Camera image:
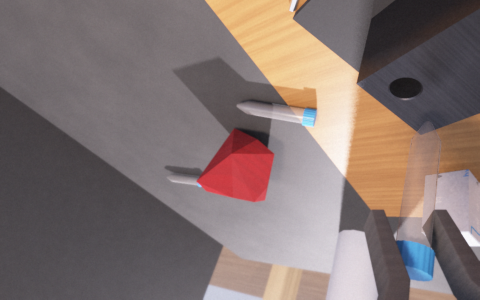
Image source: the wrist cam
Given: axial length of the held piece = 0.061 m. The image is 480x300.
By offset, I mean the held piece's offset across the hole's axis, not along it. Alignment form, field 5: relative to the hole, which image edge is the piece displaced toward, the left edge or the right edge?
Right edge
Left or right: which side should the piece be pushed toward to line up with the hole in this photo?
left
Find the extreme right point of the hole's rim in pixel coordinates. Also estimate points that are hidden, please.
(421, 89)
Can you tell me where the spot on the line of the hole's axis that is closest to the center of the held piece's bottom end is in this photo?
(402, 109)
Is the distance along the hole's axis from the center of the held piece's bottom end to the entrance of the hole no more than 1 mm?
no
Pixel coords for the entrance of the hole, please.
(405, 89)
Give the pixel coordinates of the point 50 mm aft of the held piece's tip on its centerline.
(413, 241)
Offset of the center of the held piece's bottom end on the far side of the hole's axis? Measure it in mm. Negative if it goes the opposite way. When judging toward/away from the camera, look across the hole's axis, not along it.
7.6
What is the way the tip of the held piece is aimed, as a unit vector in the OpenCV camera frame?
[0.36, -0.81, 0.46]
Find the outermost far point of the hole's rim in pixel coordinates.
(404, 99)
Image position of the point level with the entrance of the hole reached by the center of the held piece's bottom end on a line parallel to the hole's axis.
(429, 102)
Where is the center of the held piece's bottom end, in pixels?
(428, 123)
